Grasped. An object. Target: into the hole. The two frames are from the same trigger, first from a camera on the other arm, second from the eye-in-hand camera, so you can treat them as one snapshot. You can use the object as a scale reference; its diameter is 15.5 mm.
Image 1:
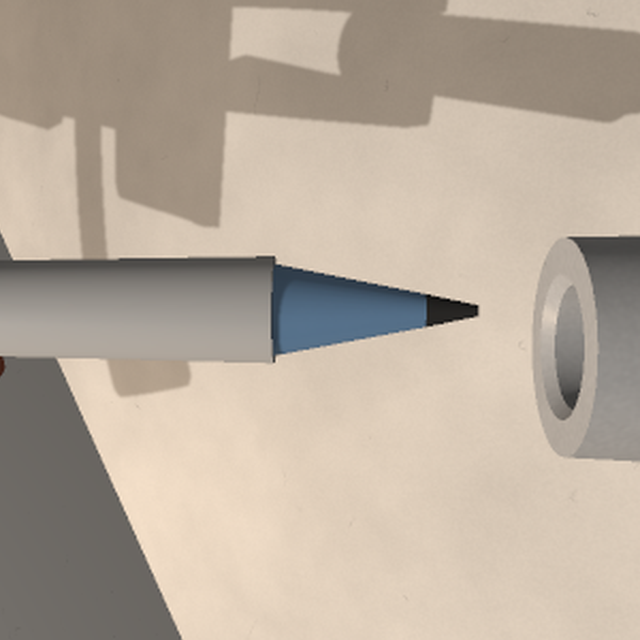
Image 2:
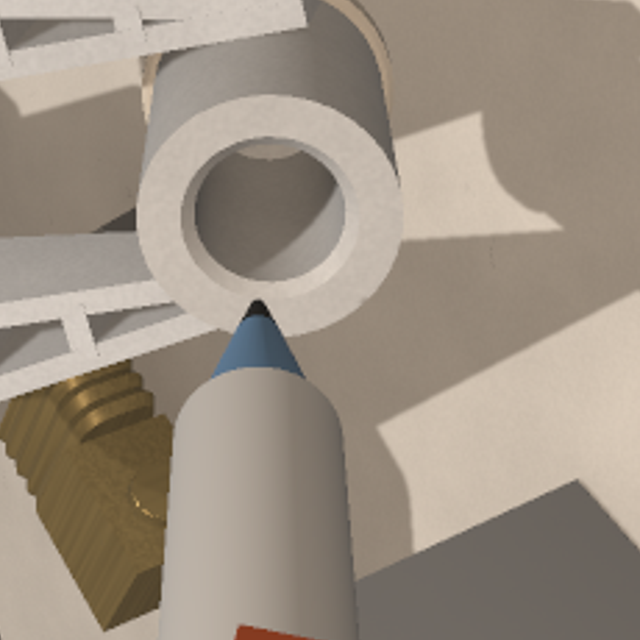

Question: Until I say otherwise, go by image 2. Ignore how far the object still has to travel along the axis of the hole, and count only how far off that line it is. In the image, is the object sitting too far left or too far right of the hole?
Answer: Left
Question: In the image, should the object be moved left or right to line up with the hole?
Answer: Right
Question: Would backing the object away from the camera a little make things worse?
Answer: Yes
